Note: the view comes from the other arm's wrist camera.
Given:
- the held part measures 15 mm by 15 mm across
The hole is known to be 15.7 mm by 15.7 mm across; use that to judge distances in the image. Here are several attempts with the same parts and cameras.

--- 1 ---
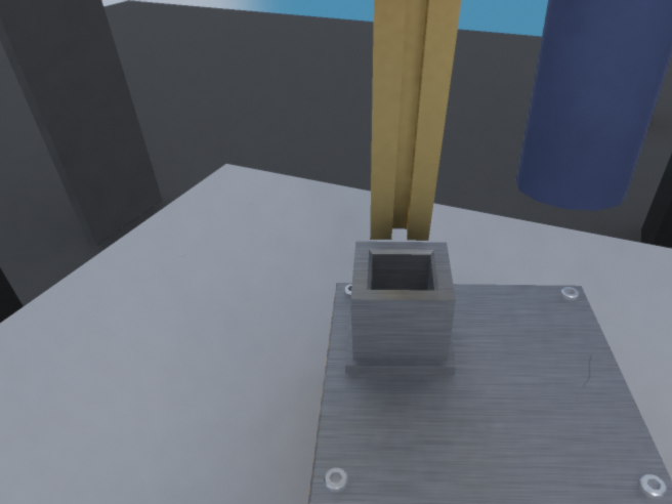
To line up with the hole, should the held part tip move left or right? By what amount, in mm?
1.4 mm right

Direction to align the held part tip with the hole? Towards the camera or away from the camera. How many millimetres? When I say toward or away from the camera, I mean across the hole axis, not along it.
11.5 mm towards

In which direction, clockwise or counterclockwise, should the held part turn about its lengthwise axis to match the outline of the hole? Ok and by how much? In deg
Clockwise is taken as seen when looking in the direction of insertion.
1 degree clockwise
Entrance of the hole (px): (402, 268)
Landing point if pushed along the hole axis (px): (397, 243)
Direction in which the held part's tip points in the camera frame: [-0.02, 0.64, 0.77]

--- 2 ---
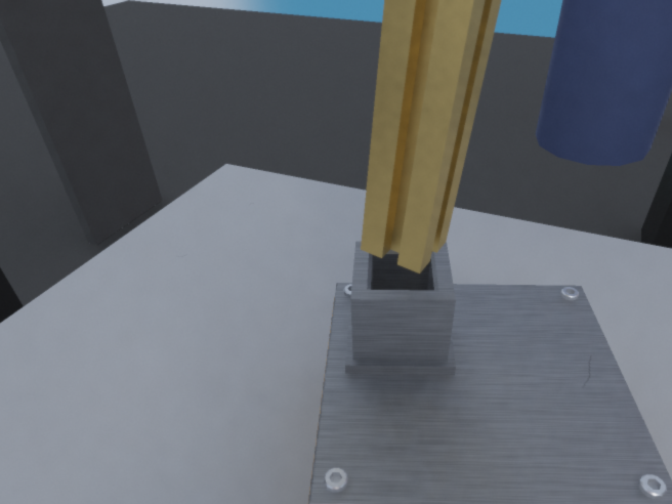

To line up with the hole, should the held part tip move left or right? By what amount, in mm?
0.3 mm left

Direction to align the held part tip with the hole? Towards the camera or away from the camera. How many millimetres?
6.3 mm away

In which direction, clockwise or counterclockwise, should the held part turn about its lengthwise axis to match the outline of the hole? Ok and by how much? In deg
28 degrees counterclockwise
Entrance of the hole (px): (402, 268)
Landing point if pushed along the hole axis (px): (402, 283)
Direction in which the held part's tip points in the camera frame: [-0.09, 0.74, 0.67]

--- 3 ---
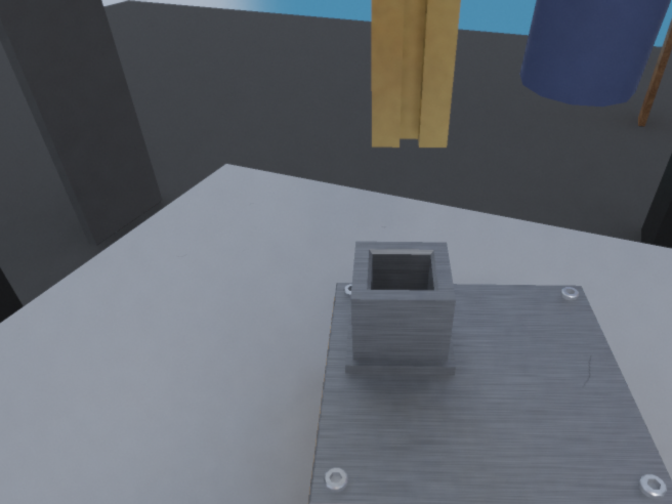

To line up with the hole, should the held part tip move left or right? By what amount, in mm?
0.0 mm

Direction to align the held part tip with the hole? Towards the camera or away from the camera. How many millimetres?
0.0 mm

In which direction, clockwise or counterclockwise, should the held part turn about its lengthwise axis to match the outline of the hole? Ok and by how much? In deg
0 degrees
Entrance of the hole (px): (402, 268)
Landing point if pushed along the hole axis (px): (402, 268)
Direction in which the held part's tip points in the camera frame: [0.00, 0.76, 0.65]

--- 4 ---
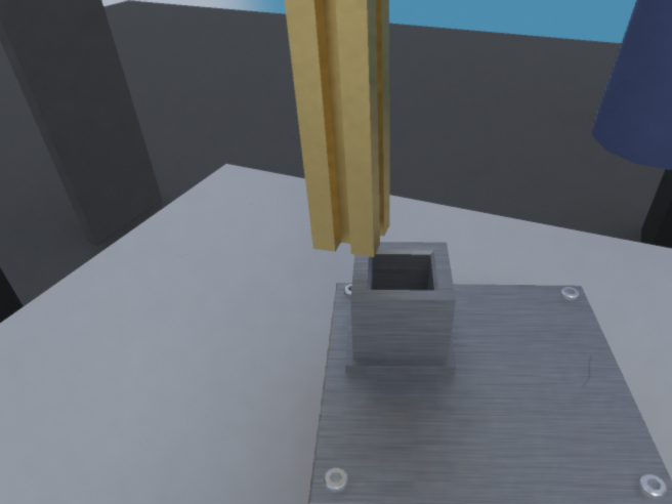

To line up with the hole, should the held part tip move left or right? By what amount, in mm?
12.4 mm right

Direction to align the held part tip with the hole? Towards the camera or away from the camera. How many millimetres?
0.1 mm towards

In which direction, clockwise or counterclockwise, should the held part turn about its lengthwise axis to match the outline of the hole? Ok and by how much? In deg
15 degrees counterclockwise
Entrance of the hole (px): (402, 268)
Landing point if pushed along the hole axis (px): (353, 268)
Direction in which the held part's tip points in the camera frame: [0.03, 0.78, 0.63]

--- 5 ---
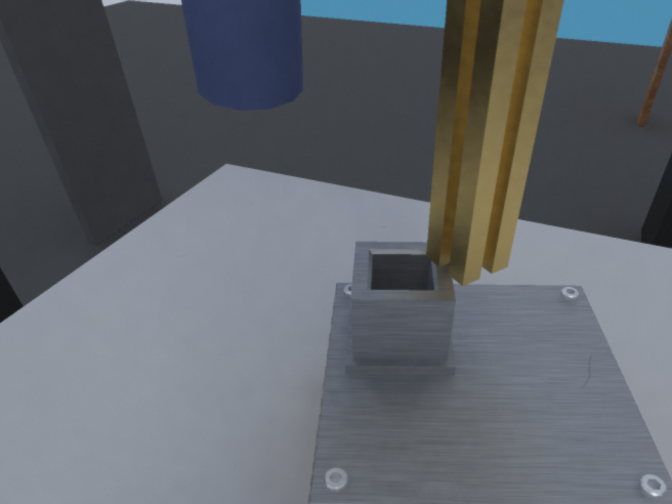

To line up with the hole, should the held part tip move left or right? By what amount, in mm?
16.3 mm left

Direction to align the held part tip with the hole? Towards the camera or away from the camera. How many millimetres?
5.2 mm towards

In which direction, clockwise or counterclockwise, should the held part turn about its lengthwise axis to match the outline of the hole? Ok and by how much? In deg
33 degrees clockwise
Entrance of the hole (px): (402, 268)
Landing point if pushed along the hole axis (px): (466, 262)
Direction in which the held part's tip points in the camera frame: [0.00, 0.76, 0.65]

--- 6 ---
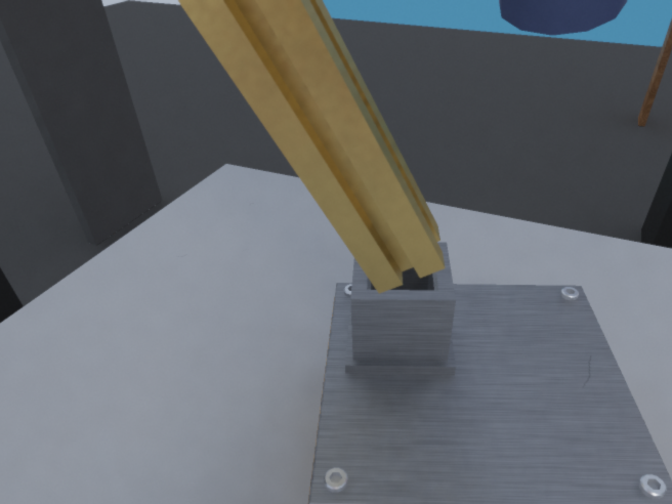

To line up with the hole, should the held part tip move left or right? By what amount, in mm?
1.6 mm left

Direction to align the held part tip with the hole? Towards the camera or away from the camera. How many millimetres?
14.8 mm away

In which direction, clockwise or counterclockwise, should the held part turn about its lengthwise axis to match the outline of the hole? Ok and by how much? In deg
1 degree clockwise
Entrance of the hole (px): (402, 268)
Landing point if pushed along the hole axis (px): (406, 306)
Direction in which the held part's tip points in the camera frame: [0.46, 0.64, 0.62]

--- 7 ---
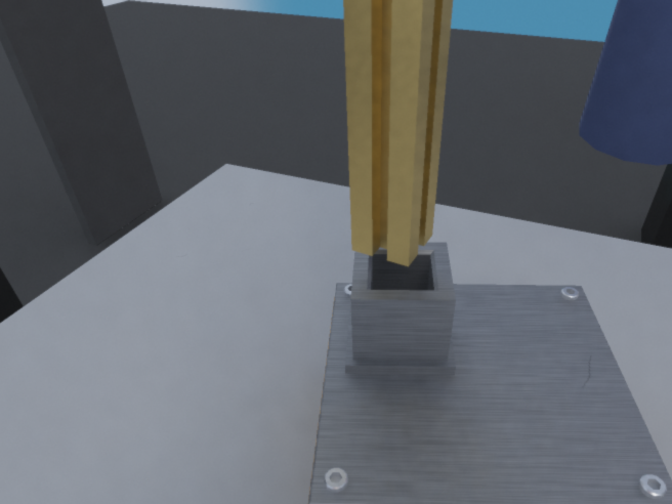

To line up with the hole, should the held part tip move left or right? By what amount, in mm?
2.5 mm right

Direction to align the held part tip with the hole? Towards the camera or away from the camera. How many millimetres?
0.0 mm

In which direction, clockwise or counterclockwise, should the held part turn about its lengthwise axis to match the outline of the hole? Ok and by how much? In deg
26 degrees counterclockwise
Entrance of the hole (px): (402, 268)
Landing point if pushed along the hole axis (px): (392, 268)
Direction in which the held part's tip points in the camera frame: [0.00, 0.76, 0.65]

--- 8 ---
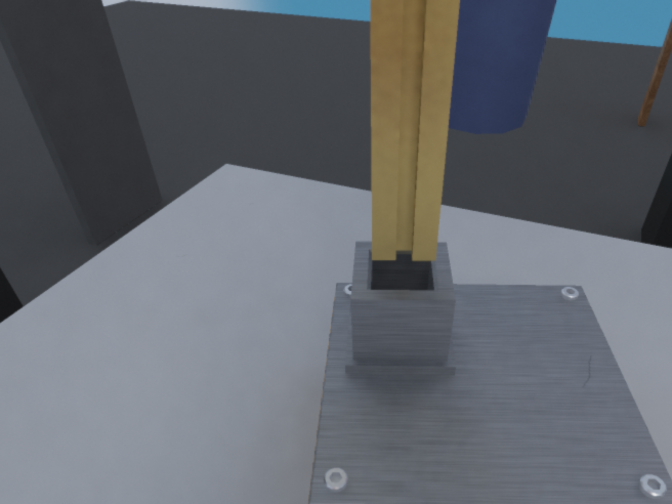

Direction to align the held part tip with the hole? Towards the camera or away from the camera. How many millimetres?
0.2 mm away

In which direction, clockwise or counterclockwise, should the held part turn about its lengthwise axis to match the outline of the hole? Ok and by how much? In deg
0 degrees
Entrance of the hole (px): (402, 268)
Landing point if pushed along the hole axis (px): (402, 269)
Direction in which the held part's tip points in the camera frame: [0.01, 0.76, 0.65]
